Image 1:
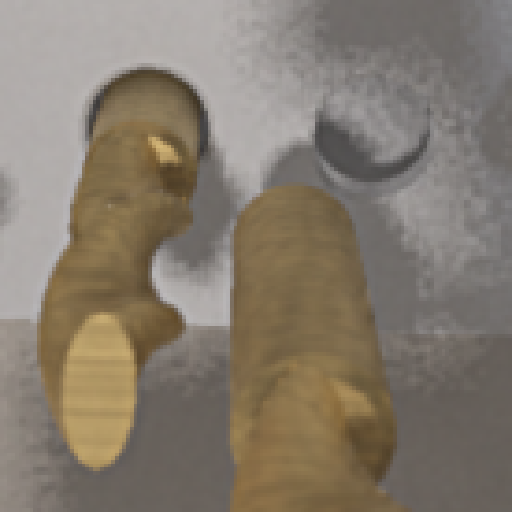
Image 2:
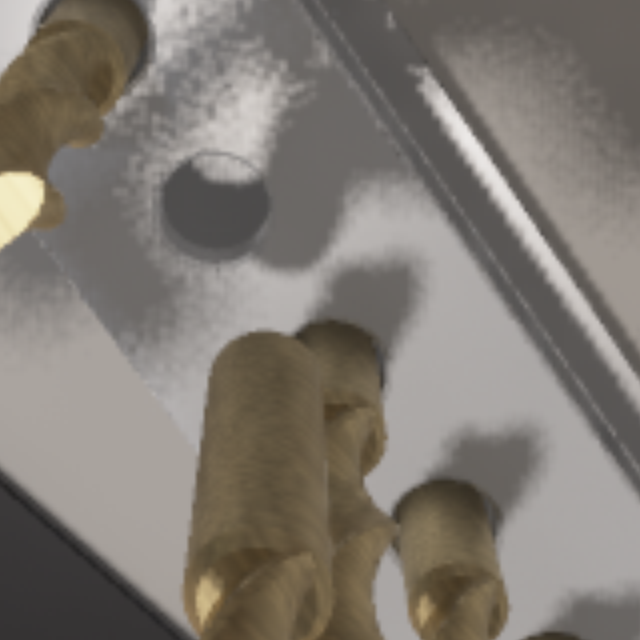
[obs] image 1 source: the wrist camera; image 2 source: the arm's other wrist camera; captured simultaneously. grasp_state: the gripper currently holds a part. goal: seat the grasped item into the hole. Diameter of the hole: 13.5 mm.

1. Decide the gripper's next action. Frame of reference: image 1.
Shift the part 10.1 mm right and 0.8 mm up in the image. Then guide it straight in.
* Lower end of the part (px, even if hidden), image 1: (293, 240)
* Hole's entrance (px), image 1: (376, 138)
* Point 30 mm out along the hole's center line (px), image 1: (399, 217)
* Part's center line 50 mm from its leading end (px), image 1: (317, 470)
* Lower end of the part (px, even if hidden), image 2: (265, 380)
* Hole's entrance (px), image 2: (214, 211)
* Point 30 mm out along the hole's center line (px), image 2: (201, 291)
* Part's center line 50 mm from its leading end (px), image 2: (256, 635)
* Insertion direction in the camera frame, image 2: [0.06, -0.25, 0.97]
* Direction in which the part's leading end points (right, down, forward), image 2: [0.06, -0.25, 0.97]
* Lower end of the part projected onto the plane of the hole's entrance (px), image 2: (269, 272)
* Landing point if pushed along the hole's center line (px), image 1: (284, 145)
